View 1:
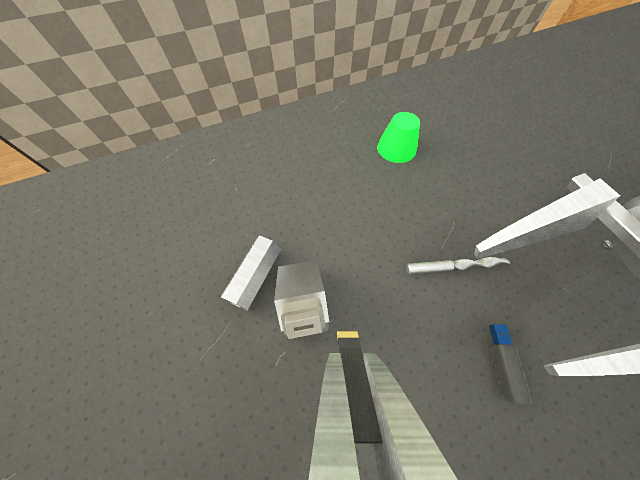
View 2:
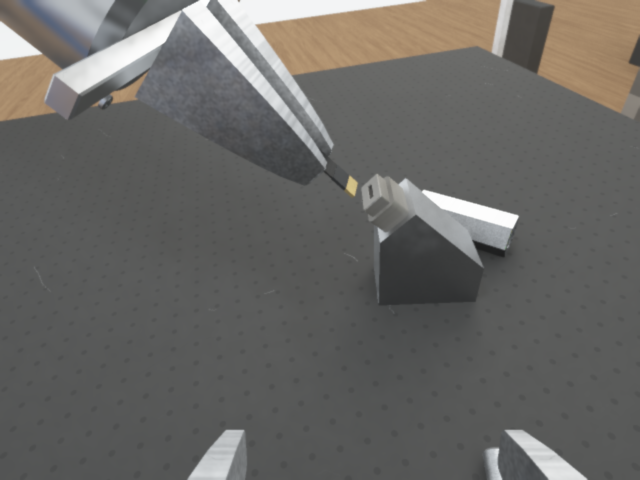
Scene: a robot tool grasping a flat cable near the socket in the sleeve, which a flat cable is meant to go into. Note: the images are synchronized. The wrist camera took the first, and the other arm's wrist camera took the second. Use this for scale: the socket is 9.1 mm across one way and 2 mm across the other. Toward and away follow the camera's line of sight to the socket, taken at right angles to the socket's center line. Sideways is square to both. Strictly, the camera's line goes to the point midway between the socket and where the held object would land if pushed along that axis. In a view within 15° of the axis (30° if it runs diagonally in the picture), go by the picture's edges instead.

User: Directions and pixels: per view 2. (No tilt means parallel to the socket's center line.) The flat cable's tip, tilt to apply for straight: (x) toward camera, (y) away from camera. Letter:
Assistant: y

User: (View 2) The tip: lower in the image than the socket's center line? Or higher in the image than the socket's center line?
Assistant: lower

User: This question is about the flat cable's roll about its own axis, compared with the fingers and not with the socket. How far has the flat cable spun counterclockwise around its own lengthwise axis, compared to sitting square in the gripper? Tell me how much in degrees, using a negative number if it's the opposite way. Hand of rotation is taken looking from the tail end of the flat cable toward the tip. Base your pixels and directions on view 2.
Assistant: 0

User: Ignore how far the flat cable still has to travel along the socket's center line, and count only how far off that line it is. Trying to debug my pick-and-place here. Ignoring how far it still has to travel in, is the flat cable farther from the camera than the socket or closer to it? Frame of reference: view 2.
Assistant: Closer

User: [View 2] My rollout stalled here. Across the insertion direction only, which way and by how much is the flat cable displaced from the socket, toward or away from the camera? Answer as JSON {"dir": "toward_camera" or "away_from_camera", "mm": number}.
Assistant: {"dir": "toward_camera", "mm": 18.1}

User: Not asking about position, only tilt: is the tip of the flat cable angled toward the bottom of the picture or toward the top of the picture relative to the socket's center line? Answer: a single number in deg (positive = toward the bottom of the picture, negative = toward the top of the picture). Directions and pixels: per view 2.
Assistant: 4

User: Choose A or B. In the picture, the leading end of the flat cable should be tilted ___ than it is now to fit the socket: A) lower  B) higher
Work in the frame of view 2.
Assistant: B
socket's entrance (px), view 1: x=304, y=328
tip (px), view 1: x=347, y=332
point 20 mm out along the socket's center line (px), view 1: x=307, y=361
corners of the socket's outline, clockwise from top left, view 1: x=294, y=328, x=313, y=324, x=313, y=327, x=294, y=331
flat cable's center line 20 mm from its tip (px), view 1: x=353, y=371
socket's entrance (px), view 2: x=370, y=191
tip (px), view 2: x=354, y=190
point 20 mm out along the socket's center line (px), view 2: x=332, y=162
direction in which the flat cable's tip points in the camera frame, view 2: [0.73, 0.59, 0.33]
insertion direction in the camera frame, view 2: [0.76, 0.50, 0.41]
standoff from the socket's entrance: 13.7 mm
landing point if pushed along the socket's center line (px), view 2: x=382, y=211
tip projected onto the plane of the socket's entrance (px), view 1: x=340, y=313

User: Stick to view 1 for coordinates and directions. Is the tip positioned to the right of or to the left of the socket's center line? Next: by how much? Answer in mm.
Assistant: 18.1 mm right

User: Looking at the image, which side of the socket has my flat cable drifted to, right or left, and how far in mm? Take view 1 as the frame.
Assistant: Right, 18.1 mm
